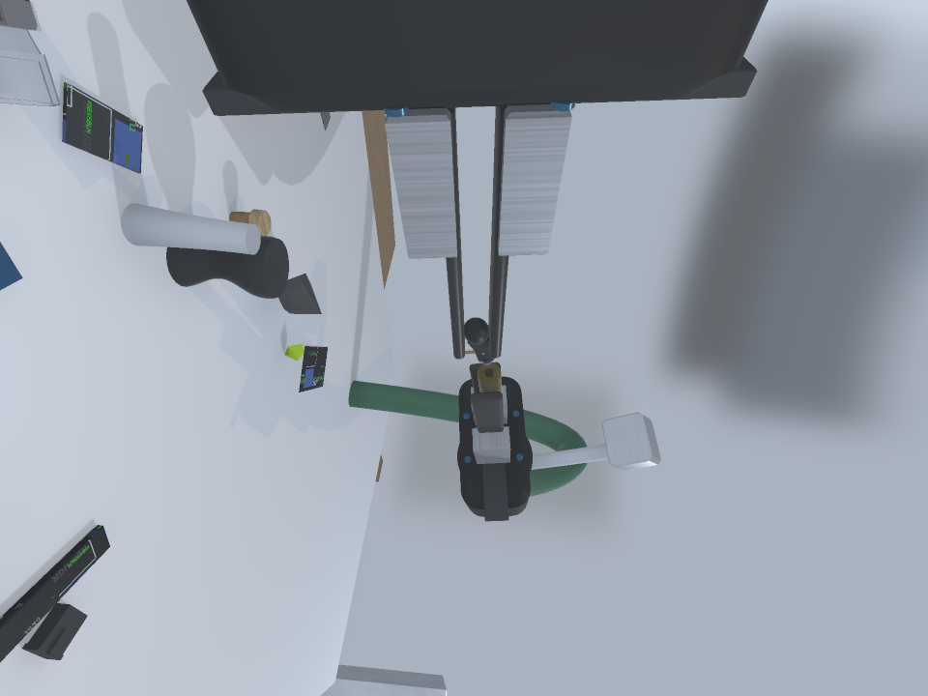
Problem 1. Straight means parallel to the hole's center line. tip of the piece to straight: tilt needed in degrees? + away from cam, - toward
-8°
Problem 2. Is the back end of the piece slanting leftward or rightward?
It slants leftward.
